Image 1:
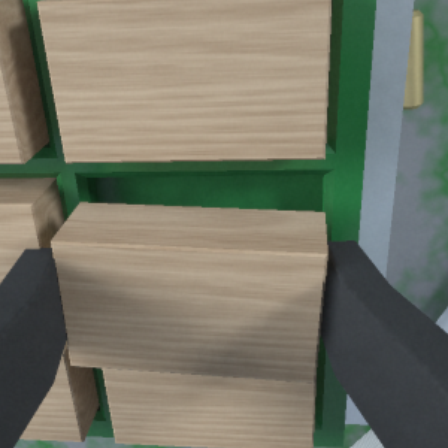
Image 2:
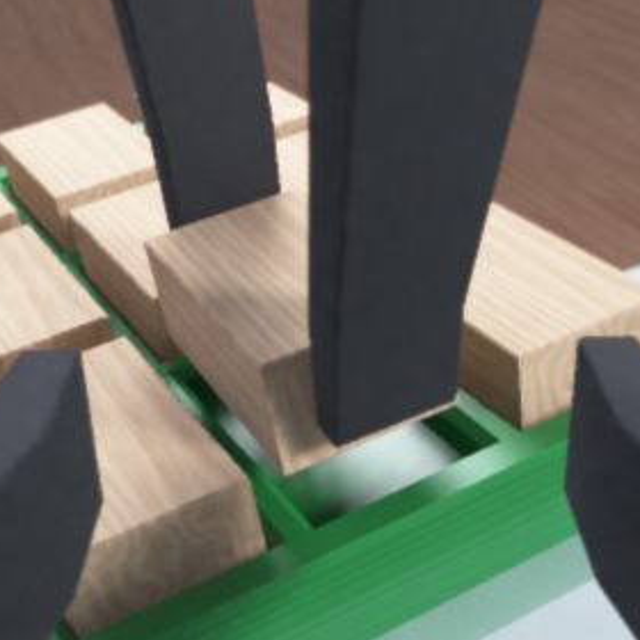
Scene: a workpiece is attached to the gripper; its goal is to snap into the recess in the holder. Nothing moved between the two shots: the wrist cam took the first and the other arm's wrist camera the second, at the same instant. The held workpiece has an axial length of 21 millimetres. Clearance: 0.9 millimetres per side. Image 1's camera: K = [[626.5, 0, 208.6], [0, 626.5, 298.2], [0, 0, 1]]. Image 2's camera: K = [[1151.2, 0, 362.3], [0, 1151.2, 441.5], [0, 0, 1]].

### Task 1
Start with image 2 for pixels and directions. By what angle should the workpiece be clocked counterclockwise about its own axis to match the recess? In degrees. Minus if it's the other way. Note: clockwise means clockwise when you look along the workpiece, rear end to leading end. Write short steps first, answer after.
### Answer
Across its leading end, its midline runs from (224, 399) to (378, 338)
Matched to the recess, that would run from (225, 401) to (376, 337)
So it's rolled about 3° clockwise
So: +3

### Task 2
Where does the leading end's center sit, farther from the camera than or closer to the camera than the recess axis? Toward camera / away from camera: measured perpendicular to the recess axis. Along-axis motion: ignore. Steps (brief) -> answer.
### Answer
Image 2: leading end at (302, 368), recess at (321, 404)
Image 1: leading end at (201, 268), recess at (205, 243)
Let g be the gap along the axis, d the offset away from image 2's camera, and s the offset to the right in image 2
s ≈ -2.1 mm
In image 2 it looks 6.8 mm out along the axis: 0.83 g + 0.56 d = 6.8
In image 1 it looks 0.6 mm across the axis (right is positive): -1.0 d + 0.09 s = 0.6
Solving: g = 8.7 mm, d = -0.8 mm
So: Closer

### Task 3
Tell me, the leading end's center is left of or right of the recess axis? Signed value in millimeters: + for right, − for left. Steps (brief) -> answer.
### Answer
Leading end at (302, 368), recess at (321, 404)
Gap along the axis ≈ 8.7 mm
Pushed straight in, it lands at (310, 408)
Its miss has a component of 11.3 px left
Scale that way ≈ 5.48 px/mm
Offset = 11.3 / 5.48 = 2.1 mm
So: -2.1

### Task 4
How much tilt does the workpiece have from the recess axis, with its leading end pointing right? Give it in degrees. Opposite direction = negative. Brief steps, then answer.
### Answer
Leading end at (302, 368)
20 mm back along its center line: (282, 268)
If it were straight, that would be at (283, 268)
The difference has a component of 1.1 px left
At about 5.97 px/mm, that's 1.1 / 5.97 = 0.2 mm
Its rear end leans asin(0.2 / 20) = 1° that way, so its leading end points right
So: +1
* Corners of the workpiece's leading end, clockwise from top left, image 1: (83, 203), (322, 213), (312, 328), (97, 315)
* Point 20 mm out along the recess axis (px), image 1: (194, 284)
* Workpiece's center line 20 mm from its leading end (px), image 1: (188, 314)
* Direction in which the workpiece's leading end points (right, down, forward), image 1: [0.13, -0.52, 0.84]
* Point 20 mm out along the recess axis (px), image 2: (303, 309)
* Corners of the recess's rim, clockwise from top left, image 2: (179, 372), (327, 313), (485, 440), (313, 520)
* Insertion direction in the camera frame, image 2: [0.13, 0.80, 0.59]
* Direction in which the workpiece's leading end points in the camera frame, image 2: [0.14, 0.80, 0.58]
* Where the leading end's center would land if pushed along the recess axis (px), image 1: (206, 251)

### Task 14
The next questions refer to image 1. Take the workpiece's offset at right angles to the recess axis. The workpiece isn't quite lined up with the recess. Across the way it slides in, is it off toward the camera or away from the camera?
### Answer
away
